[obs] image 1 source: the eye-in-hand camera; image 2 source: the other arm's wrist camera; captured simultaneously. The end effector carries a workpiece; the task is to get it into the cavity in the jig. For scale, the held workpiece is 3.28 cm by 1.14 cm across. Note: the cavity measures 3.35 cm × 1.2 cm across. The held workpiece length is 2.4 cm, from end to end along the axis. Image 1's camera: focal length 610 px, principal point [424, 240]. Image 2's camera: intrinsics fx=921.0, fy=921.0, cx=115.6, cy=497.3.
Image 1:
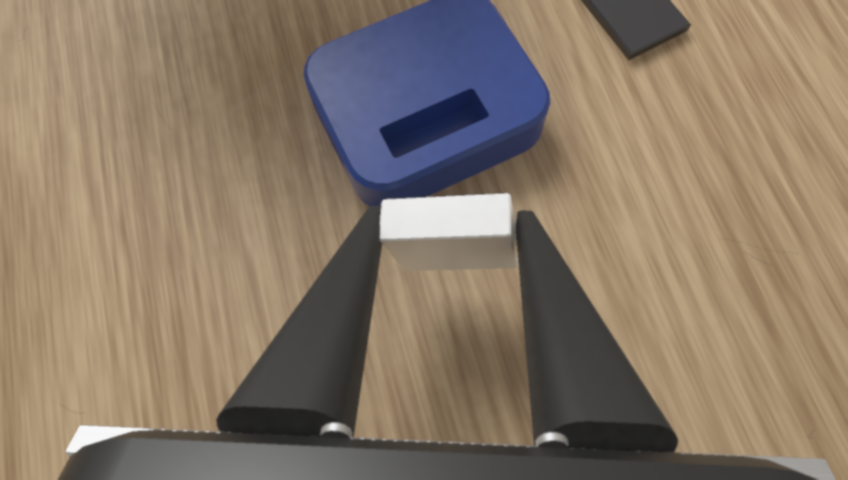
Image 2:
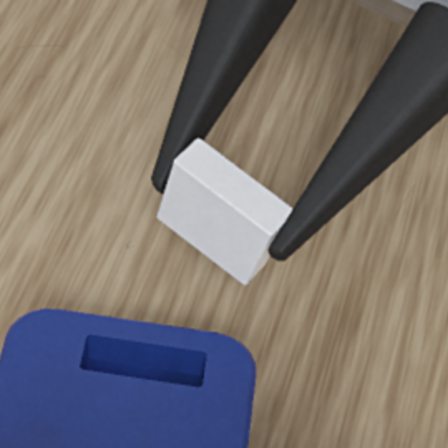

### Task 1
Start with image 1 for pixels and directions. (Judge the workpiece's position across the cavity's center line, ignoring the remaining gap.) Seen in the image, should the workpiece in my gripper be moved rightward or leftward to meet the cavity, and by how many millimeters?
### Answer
Leftward, 7.9 mm

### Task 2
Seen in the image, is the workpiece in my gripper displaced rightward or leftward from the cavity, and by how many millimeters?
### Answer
Rightward, 7.9 mm

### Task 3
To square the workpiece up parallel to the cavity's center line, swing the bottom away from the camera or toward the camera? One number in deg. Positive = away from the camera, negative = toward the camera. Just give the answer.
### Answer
2

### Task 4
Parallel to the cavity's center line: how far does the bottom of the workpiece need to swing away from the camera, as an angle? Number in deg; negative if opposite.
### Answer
2

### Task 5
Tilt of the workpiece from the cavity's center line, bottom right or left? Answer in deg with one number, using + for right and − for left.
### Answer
11

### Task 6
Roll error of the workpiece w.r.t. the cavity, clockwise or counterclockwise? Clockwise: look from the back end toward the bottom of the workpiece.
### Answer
Clockwise

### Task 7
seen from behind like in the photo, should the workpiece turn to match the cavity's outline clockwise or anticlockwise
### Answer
anticlockwise

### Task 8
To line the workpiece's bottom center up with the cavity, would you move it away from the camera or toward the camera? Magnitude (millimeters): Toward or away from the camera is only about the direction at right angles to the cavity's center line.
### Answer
43.9 mm away

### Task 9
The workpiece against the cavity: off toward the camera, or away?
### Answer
toward the camera

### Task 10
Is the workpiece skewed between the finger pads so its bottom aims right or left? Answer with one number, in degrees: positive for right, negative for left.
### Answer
11
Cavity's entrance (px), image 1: [434, 122]
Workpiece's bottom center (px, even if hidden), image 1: [459, 251]
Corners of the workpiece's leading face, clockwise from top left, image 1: [405, 235], [516, 231], [516, 267], [403, 270]
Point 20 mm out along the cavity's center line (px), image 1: [433, 85]
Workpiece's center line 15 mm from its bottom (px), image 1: [450, 230]
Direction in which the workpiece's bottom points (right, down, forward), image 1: [0.21, 0.37, 0.91]
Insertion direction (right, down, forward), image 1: [0.03, 0.34, 0.94]
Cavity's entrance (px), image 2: [143, 360]
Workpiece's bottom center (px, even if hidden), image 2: [211, 239]
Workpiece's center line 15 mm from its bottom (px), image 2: [225, 207]
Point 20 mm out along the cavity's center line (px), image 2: [148, 312]
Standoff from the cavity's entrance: 4.3 mm
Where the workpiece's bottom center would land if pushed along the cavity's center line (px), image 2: [209, 250]
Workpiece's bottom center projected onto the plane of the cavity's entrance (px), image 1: [459, 255]

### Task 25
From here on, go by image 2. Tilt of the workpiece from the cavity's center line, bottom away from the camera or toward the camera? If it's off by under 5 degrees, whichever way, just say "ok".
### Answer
Away

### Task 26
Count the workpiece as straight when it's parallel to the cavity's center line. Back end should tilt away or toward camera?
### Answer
away
